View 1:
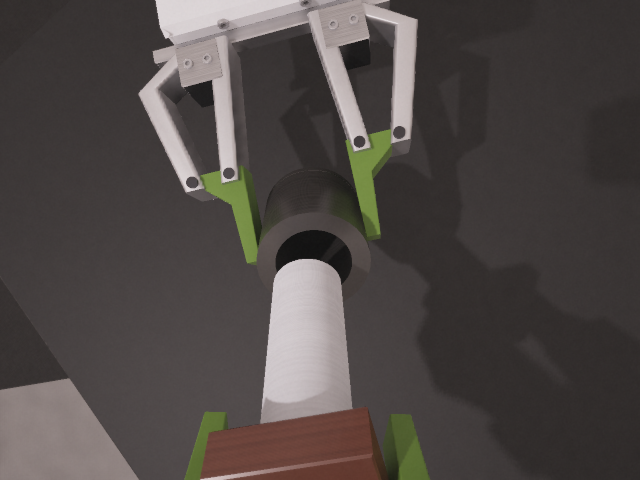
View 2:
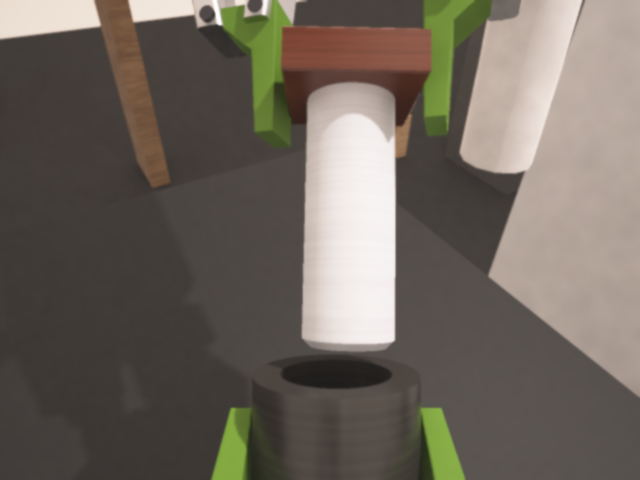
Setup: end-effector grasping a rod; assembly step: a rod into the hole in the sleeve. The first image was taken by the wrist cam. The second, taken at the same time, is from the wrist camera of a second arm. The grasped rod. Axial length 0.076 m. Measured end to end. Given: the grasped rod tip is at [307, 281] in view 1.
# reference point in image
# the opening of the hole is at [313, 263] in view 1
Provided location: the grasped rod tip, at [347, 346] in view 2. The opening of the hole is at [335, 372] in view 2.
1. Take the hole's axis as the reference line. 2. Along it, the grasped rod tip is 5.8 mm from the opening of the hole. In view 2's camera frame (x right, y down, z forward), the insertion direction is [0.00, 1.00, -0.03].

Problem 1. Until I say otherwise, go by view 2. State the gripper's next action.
Swing the rod's rear end 5° toward the camera, pivoting on its tip. Shift the rod 3.0 mm left and 3.3 mm toward the camera. Then guide it straight in.
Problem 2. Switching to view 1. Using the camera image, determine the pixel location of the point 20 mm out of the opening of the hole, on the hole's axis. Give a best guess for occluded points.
[314, 297]
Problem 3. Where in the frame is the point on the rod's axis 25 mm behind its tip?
[307, 334]
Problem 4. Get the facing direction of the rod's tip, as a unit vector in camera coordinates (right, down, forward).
[-0.02, -0.58, 0.82]
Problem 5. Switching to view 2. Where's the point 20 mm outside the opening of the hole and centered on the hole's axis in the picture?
[335, 291]
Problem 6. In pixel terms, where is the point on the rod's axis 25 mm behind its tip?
[349, 248]
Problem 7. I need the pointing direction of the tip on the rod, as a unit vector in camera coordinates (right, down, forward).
[-0.02, 0.99, -0.12]
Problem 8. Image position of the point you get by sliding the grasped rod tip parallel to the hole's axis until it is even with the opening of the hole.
[347, 369]
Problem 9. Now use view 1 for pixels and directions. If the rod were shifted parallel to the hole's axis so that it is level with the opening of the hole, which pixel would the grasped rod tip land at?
[307, 272]
